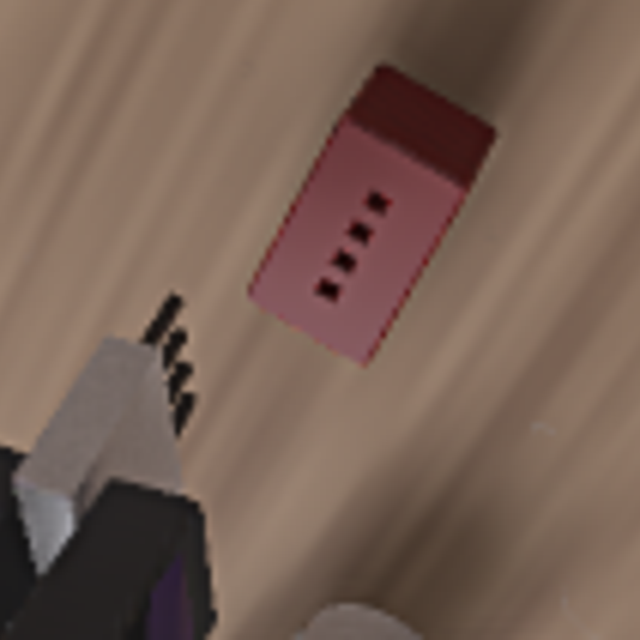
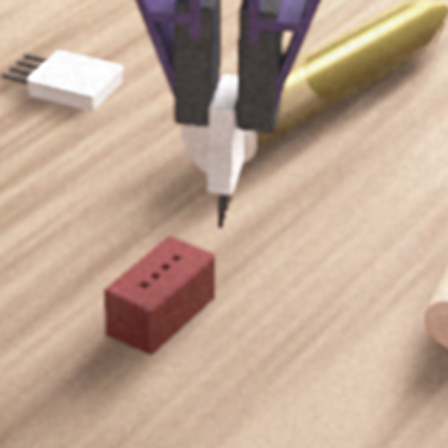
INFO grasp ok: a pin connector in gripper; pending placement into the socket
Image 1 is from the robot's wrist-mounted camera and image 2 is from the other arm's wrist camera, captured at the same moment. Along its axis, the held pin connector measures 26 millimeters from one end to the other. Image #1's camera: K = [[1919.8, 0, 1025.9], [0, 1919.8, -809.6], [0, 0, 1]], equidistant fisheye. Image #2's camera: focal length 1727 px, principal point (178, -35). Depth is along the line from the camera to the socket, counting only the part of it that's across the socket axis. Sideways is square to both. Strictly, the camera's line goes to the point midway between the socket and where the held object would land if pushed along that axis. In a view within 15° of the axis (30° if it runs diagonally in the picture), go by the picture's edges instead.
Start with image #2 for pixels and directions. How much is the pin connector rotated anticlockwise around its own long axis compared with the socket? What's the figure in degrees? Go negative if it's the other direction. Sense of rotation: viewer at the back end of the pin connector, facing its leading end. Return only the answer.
25

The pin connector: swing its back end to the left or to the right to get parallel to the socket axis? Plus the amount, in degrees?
Left, 1°

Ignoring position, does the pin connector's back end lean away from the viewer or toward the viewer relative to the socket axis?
Away

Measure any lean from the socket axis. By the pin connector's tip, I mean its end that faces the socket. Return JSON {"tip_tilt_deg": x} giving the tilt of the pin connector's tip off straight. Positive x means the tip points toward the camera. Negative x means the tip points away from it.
{"tip_tilt_deg": 6}

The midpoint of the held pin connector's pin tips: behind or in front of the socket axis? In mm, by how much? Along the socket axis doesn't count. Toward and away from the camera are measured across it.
Behind, 5.0 mm

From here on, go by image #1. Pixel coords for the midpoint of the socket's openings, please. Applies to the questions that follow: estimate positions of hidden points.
(352, 247)

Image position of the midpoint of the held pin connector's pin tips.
(183, 349)

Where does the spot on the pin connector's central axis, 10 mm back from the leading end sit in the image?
(138, 426)

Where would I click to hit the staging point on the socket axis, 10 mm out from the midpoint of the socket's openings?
(314, 309)

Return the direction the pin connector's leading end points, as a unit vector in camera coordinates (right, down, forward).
[-0.02, -0.09, 1.00]

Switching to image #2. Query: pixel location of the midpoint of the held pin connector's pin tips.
(224, 214)

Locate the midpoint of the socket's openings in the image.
(160, 271)

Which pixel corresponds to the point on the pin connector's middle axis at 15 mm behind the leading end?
(226, 144)

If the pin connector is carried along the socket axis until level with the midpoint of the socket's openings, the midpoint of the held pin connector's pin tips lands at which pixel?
(224, 255)

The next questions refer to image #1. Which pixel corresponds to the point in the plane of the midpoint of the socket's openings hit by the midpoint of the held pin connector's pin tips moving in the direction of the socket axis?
(224, 290)

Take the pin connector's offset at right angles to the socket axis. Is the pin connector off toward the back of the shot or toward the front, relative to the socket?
Toward the back

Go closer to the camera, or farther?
Closer.

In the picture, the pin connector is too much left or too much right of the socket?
Too much left

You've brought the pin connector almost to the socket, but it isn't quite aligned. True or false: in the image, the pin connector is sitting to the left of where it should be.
True
